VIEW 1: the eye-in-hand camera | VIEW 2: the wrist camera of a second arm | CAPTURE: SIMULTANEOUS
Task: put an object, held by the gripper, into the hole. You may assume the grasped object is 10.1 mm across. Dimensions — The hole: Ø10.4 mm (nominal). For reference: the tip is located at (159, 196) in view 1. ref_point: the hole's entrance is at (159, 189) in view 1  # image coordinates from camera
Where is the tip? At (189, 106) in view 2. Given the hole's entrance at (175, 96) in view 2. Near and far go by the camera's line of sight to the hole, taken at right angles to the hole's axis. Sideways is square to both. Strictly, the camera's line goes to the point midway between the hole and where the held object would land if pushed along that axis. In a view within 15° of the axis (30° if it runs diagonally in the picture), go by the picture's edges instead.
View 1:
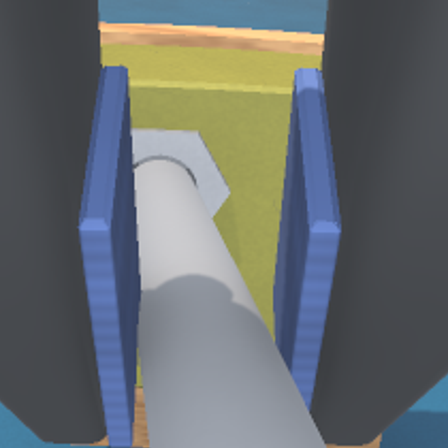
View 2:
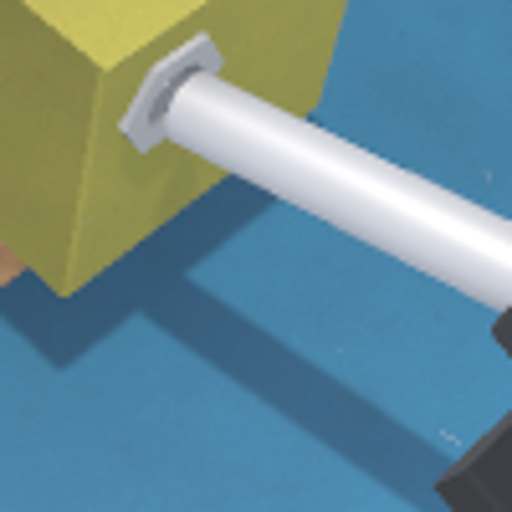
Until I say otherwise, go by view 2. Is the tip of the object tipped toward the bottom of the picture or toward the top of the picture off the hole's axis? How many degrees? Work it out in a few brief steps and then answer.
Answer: Tip at (189, 106)
30 mm back along its center line: (383, 204)
If it were straight, that would be at (363, 251)
The difference has a component of 48.1 px toward the top of the picture
At about 8.0 px/mm, that's 48.1 / 8.0 = 6.0 mm
Its back end leans asin(6.0 / 30) = 12° that way, so its tip points toward the bottom of the picture
Final answer: 12° down

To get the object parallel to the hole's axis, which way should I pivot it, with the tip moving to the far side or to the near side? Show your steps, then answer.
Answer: If it were straight, the object would be seen about 69° from end-on
It's seen about 63° from end-on
Its back end leans 69 - 63 = 6° to the near side, so its tip points to the far side
Final answer: Near side
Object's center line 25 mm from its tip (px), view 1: (172, 240)
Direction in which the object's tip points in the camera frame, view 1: [-0.14, -0.43, 0.89]
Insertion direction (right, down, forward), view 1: [-0.03, -0.61, 0.79]
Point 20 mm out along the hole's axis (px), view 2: (288, 189)
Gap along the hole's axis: 2.5 mm
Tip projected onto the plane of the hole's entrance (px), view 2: (175, 95)
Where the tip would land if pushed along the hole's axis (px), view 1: (159, 189)

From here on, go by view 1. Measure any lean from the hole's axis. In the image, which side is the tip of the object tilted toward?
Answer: Left
